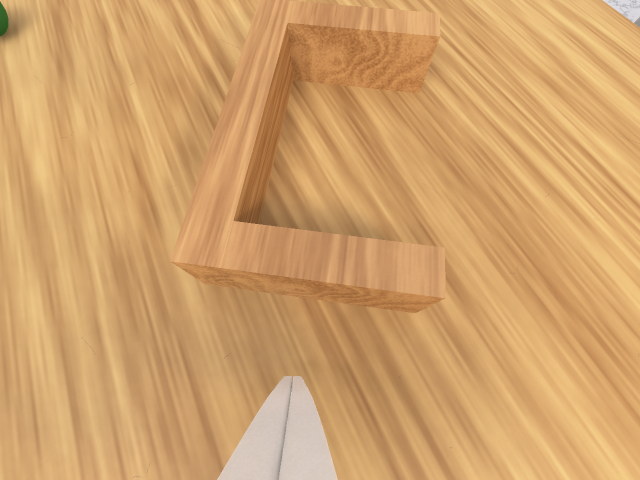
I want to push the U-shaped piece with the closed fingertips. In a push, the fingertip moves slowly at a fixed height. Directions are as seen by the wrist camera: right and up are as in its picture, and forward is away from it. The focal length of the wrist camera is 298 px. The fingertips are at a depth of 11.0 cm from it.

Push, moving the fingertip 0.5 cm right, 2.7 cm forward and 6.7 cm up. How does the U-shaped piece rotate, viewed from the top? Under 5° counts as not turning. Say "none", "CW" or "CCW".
none
